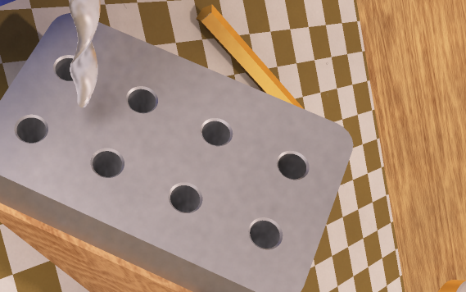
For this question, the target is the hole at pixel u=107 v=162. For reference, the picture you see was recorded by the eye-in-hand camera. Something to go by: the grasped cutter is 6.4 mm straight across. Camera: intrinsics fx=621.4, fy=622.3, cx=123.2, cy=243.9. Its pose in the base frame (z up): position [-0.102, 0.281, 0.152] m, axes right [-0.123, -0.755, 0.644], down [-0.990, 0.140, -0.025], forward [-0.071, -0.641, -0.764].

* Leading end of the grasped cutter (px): [83, 98]
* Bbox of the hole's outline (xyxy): [92, 149, 122, 176]
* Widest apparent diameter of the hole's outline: 30 px
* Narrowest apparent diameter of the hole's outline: 26 px
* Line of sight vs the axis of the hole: 30°
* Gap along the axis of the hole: 9.3 mm
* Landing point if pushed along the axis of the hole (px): [82, 120]
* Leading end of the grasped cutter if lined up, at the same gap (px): [109, 142]

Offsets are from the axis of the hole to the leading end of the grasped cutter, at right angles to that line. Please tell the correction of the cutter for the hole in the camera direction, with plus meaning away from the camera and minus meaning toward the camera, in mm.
-11.4 mm

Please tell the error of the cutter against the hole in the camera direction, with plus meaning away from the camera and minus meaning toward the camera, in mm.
+11.4 mm

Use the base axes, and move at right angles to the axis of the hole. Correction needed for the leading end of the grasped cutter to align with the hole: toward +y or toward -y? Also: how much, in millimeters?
-y, 0.7 mm

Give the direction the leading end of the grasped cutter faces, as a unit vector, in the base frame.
[-0.62, -0.39, -0.68]

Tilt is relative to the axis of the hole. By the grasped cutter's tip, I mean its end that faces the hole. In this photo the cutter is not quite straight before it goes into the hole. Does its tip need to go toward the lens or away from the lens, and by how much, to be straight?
Away from the lens, 13°

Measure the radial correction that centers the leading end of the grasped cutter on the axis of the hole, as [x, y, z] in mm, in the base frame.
[-11.5, -0.7, 6.9]
